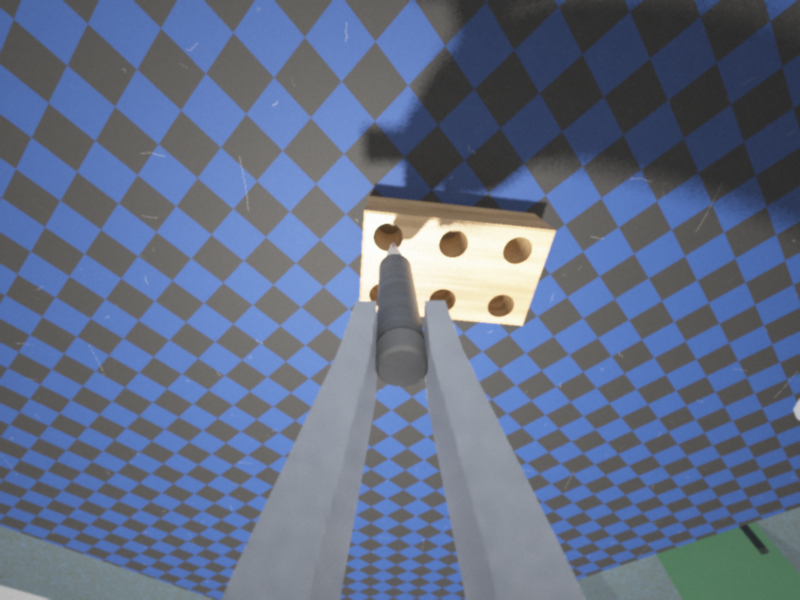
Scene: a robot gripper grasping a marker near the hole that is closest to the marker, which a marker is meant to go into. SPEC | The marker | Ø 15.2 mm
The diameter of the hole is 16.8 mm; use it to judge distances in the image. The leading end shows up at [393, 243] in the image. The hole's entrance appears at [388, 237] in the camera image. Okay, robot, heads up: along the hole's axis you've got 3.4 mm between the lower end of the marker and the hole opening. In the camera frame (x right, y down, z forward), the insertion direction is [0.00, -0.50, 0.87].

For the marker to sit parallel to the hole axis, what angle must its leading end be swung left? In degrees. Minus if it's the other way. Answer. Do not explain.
-2.2
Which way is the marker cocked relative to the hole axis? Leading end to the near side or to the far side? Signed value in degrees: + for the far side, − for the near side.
0.9
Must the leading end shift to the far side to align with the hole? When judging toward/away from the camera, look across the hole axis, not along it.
no
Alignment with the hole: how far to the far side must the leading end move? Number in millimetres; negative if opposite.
-2.0
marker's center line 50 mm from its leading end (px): [396, 284]
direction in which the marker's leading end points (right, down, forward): [-0.04, -0.49, 0.87]
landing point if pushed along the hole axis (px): [393, 241]
